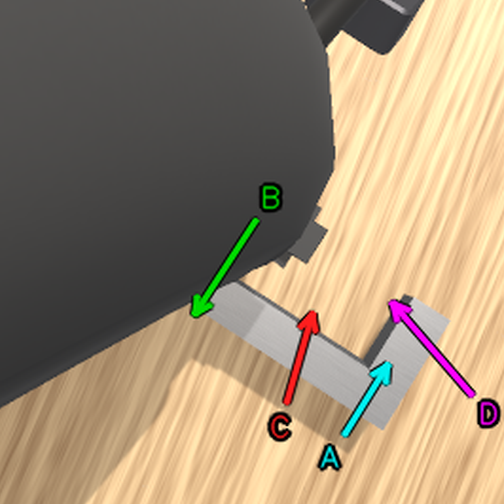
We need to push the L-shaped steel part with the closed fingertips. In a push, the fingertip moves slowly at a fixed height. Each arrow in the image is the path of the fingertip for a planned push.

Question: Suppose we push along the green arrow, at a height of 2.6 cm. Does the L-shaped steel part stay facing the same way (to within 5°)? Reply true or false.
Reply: false
